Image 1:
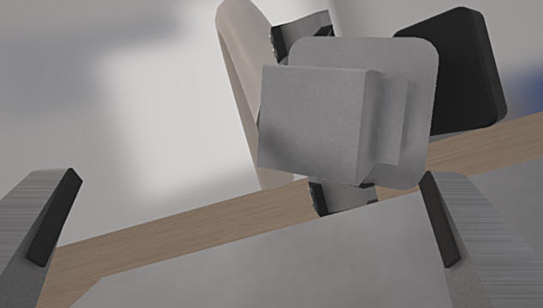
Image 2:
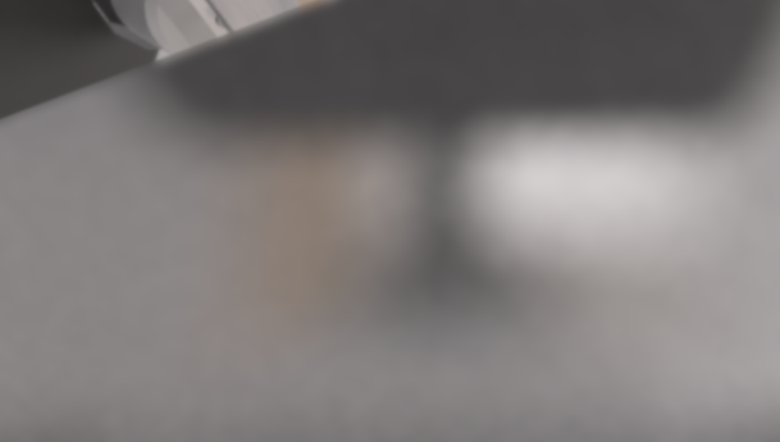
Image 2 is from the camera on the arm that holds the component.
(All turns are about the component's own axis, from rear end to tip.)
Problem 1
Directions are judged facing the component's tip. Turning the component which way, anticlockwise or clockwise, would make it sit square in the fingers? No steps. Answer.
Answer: anticlockwise
